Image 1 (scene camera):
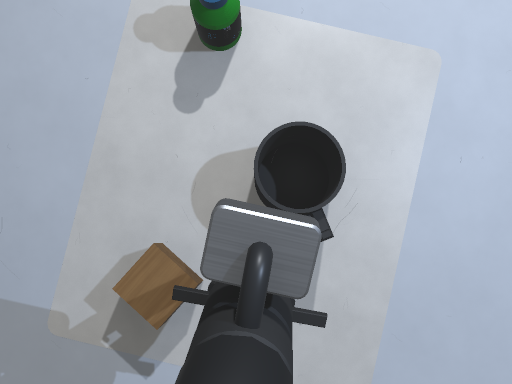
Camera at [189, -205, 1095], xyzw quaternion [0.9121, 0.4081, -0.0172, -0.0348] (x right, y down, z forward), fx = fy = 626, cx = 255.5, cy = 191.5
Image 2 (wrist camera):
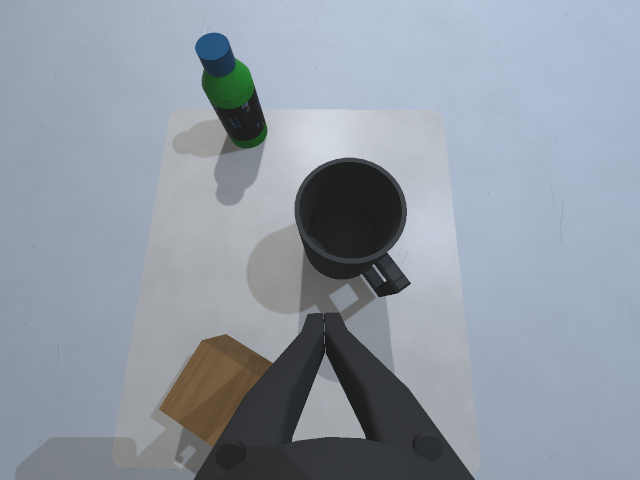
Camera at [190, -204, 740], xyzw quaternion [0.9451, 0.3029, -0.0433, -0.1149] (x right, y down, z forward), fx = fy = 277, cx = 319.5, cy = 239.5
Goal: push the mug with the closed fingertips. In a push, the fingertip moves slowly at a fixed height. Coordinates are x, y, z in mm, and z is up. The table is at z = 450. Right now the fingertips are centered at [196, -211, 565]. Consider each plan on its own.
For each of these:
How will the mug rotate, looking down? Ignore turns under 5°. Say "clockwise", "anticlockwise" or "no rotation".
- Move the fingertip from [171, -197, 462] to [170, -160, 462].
no rotation
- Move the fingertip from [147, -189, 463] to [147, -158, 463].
clockwise
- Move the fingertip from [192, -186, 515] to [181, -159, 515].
no rotation
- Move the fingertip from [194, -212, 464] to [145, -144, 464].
clockwise
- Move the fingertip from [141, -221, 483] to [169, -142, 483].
no rotation
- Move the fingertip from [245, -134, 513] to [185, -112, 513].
anticlockwise
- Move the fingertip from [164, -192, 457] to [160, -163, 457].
clockwise
